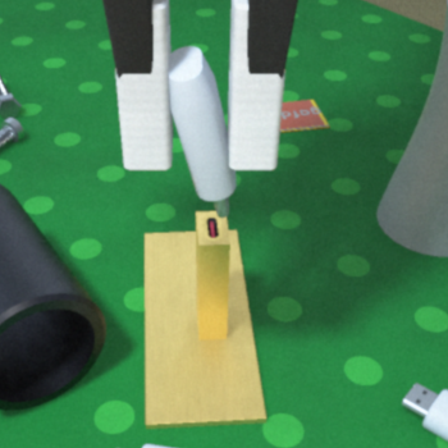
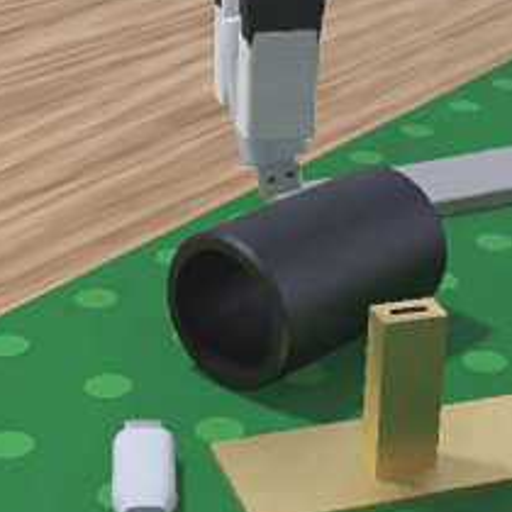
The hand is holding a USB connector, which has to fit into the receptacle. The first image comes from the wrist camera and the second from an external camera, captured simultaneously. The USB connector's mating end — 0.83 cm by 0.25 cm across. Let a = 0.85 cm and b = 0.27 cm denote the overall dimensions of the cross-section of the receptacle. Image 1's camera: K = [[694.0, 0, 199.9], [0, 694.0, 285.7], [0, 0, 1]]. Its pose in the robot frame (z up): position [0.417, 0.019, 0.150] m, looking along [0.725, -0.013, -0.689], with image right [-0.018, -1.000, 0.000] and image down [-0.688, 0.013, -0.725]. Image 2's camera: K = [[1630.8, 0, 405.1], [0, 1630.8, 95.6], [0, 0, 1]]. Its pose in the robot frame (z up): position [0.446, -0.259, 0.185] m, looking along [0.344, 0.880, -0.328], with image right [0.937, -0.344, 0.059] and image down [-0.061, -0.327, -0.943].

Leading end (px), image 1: [222, 203]
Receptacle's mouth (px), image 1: [212, 227]
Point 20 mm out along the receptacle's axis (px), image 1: [213, 161]
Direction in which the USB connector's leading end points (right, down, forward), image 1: [0.20, 0.56, 0.80]
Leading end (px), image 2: [283, 193]
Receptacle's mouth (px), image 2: [408, 310]
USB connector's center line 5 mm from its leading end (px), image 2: [277, 167]
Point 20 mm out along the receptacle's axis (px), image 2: [414, 218]
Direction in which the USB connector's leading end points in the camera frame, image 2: [0.19, 0.96, 0.20]
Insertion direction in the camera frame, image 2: [-0.06, 0.94, 0.33]
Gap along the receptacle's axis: 28.2 mm
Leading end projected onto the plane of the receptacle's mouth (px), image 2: [278, 327]
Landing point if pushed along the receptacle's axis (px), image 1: [220, 302]
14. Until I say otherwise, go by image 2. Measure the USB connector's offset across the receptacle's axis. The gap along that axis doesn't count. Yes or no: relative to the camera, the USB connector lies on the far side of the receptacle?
No
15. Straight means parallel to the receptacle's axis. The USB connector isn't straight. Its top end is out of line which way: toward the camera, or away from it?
away
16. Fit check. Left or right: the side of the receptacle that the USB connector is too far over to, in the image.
Left
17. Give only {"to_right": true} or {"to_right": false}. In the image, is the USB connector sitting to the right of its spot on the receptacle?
{"to_right": false}
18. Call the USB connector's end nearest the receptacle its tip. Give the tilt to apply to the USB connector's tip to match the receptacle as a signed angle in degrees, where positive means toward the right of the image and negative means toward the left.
-14°
